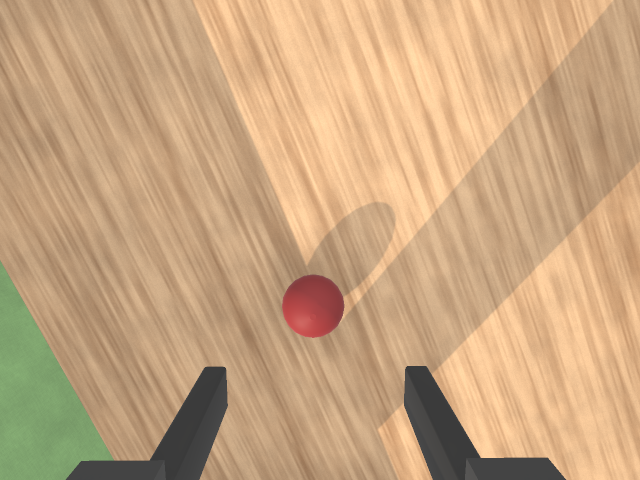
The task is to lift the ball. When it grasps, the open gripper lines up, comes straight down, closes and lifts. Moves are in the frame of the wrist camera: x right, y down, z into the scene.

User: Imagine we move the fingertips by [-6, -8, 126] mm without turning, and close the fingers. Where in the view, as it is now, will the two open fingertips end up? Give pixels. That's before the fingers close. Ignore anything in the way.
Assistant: [263, 305] and [355, 304]

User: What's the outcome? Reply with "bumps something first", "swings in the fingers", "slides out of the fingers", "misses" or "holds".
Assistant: holds

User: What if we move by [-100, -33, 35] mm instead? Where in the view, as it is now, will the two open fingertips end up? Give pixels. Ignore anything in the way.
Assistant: [28, 286] and [170, 286]

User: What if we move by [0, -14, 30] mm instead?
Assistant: [243, 329] and [389, 328]
